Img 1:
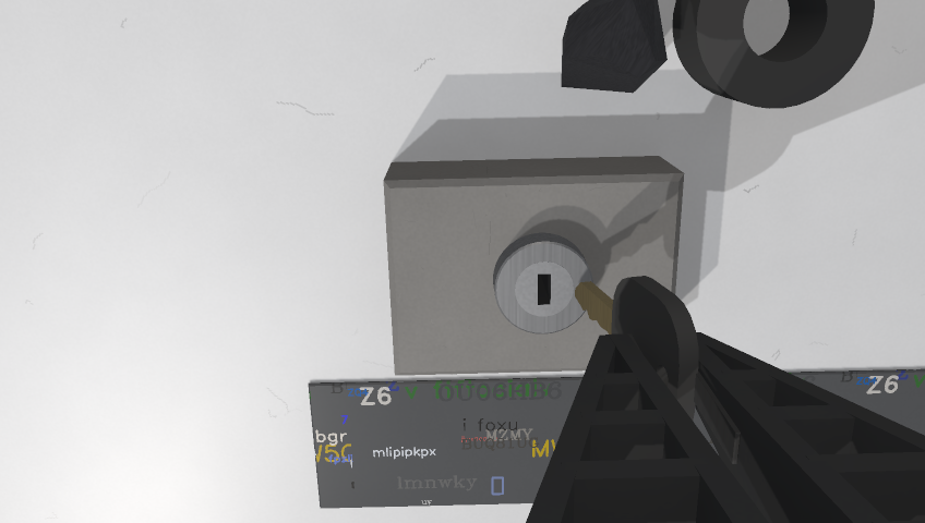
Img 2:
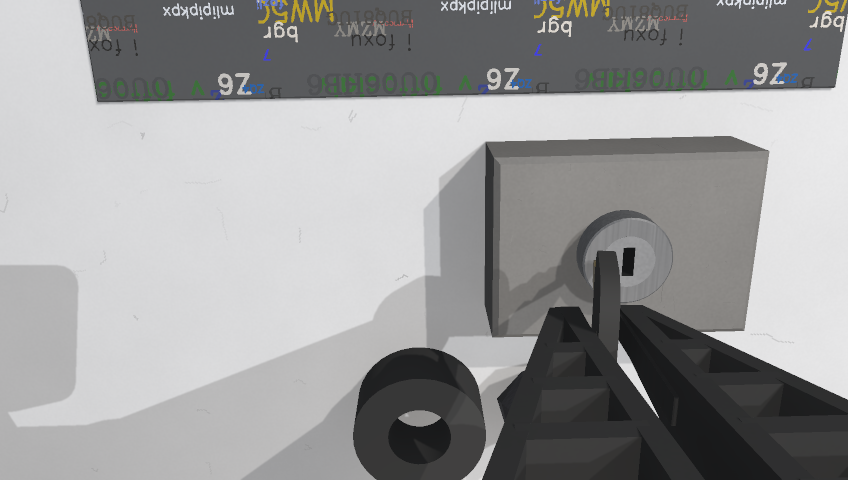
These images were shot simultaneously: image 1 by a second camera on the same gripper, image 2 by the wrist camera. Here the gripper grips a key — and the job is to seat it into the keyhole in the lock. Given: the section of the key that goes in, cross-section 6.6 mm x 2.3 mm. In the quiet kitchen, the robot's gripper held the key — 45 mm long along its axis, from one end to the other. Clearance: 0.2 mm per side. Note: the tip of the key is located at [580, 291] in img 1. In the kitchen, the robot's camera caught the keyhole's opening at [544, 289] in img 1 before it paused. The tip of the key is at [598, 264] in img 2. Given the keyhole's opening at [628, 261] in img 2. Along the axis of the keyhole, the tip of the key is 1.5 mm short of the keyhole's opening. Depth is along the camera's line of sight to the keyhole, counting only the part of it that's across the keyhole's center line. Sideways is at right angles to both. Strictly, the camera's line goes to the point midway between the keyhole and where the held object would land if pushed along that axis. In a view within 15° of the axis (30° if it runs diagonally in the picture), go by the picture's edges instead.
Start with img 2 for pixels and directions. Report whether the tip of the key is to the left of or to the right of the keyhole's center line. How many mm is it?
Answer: 7 mm left
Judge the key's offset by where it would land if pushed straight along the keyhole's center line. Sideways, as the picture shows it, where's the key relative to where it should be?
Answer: Too far left
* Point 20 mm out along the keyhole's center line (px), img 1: [556, 326]
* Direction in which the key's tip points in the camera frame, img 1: [-0.23, -0.31, 0.92]
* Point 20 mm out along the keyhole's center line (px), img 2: [656, 295]
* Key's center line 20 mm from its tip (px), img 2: [601, 297]
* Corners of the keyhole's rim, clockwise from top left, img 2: [623, 247], [635, 247], [633, 275], [621, 276]
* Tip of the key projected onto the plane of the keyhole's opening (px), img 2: [596, 261]
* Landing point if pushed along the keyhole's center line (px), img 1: [579, 289]
